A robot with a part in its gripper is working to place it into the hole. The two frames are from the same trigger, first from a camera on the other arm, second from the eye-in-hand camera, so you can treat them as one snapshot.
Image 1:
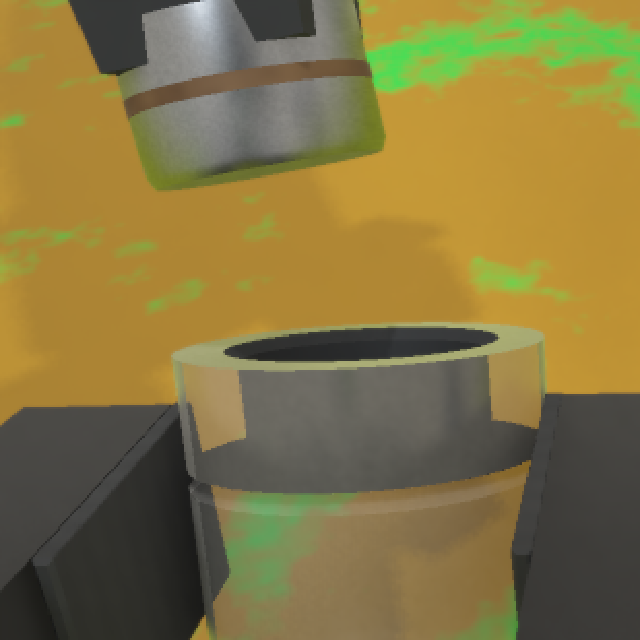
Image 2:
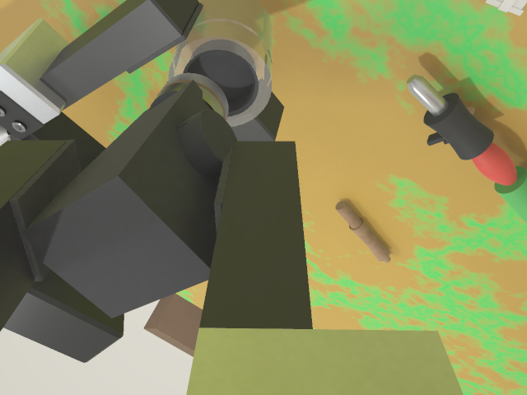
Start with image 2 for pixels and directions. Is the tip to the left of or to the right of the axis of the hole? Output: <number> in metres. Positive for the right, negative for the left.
-0.0056
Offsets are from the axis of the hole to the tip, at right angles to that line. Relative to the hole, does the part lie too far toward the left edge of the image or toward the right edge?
It lies too far toward the left edge.
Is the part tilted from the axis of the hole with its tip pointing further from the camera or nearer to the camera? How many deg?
Further, 4.8°
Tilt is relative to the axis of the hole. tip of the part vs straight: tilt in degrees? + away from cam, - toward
+4.8°
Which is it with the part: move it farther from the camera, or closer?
Move it farther from the camera, 1.4 mm.
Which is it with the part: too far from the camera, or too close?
Too close to the camera, 1.4 mm.
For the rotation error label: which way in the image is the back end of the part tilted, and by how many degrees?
Left, 7.8°
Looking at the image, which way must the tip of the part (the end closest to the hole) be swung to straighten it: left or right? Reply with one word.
left
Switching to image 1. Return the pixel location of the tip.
(272, 170)
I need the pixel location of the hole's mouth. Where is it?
(364, 342)
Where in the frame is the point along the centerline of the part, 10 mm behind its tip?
(235, 31)
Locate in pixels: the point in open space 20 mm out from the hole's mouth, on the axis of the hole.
(341, 81)
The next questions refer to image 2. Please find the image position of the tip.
(195, 104)
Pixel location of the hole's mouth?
(220, 85)
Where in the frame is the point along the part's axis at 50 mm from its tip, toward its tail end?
(125, 237)
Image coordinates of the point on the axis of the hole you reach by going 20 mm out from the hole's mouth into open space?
(213, 128)
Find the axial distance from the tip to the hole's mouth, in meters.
0.0135 m
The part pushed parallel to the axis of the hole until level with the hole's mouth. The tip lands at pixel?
(201, 76)
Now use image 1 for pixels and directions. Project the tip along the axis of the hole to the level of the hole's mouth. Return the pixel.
(291, 348)
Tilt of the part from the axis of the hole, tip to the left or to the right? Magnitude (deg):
Right, 9.1°
